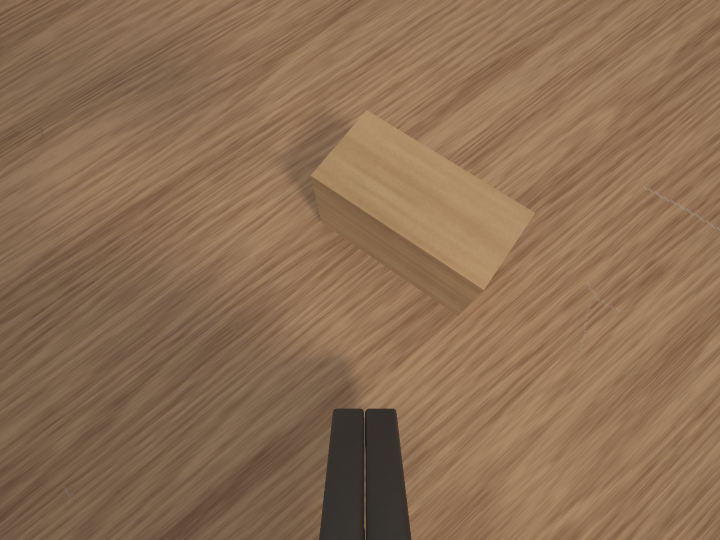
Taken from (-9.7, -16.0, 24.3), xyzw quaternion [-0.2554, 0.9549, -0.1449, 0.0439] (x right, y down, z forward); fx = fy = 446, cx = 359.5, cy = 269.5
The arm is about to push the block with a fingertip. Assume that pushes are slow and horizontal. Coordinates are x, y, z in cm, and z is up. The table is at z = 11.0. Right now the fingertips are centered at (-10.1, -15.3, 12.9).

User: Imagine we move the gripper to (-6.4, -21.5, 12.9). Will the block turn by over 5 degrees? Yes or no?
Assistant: Yes

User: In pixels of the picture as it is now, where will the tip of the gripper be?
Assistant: (361, 178)

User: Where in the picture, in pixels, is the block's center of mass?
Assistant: (414, 218)

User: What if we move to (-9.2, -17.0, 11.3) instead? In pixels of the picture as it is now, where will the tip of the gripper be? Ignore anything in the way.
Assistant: (369, 368)

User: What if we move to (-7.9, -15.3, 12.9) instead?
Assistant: (287, 398)

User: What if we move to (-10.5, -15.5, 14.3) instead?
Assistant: (388, 453)
